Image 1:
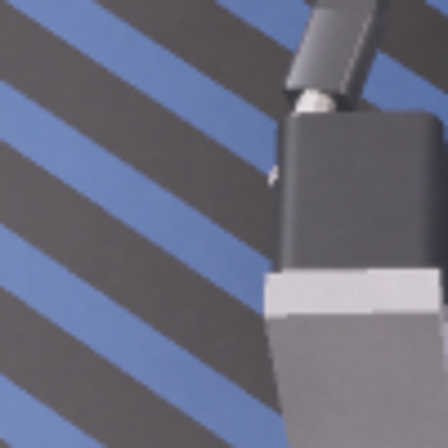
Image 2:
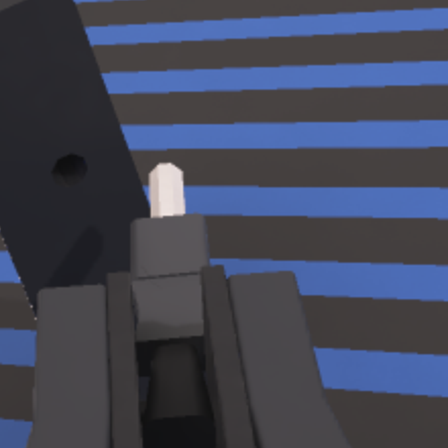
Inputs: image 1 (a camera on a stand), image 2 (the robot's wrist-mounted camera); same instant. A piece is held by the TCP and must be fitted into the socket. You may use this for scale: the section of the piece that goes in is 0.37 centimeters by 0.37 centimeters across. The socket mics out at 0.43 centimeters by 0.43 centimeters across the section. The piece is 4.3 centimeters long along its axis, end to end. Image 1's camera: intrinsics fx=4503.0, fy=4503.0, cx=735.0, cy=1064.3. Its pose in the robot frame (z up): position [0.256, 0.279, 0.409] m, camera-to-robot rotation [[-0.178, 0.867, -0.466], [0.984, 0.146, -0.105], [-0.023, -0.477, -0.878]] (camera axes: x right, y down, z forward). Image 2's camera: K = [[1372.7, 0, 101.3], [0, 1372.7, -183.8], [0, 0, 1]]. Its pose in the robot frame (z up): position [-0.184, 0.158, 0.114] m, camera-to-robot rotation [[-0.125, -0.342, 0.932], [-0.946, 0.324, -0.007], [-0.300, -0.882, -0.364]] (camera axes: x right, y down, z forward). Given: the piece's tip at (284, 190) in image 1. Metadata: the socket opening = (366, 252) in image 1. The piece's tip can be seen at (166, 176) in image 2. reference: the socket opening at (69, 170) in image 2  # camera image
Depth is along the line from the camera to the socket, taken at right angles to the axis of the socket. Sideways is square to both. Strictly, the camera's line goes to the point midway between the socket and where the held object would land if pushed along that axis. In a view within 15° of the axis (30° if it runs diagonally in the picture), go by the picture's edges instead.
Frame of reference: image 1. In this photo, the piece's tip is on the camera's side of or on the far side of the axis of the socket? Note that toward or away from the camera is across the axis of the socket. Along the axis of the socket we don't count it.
far side

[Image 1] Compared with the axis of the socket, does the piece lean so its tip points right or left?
left

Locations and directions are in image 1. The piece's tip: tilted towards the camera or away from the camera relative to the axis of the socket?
away

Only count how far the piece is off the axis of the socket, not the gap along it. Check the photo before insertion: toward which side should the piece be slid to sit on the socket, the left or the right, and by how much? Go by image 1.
The right, 9 mm
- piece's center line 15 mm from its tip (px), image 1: (326, 79)
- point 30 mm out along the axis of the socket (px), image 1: (372, 42)
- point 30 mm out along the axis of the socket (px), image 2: (154, 323)
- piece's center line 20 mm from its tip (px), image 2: (171, 277)
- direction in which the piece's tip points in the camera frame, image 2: [0.02, -0.26, 0.97]
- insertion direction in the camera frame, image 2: [-0.30, -0.27, 0.91]
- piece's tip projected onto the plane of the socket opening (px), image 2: (140, 137)
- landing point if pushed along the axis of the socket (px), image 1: (281, 255)

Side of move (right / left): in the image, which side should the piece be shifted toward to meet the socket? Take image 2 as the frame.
Left

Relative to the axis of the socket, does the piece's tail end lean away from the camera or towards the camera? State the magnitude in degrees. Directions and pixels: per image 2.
10° towards

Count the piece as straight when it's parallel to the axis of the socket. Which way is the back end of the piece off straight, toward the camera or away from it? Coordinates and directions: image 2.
Toward the camera, by 10°.
